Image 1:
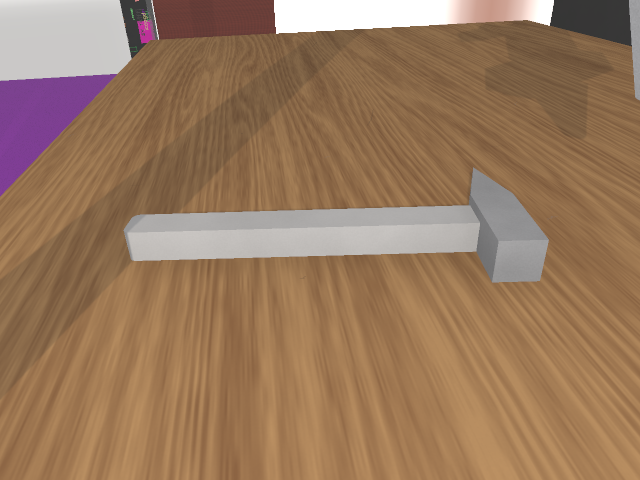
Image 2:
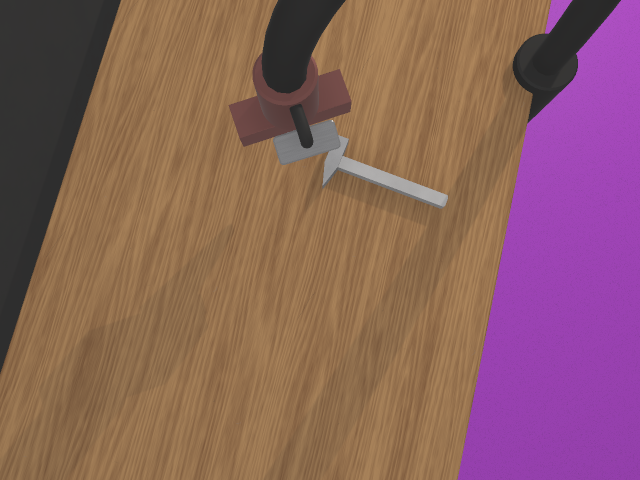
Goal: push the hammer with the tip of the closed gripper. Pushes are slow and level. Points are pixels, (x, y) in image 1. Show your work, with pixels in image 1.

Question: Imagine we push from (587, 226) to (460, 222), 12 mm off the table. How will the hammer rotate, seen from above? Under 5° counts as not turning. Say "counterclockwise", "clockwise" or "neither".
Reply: Center of mass: (473, 226)
The line of the push goes through the center of mass.
That leaves almost no lever to turn it.
Answer: neither
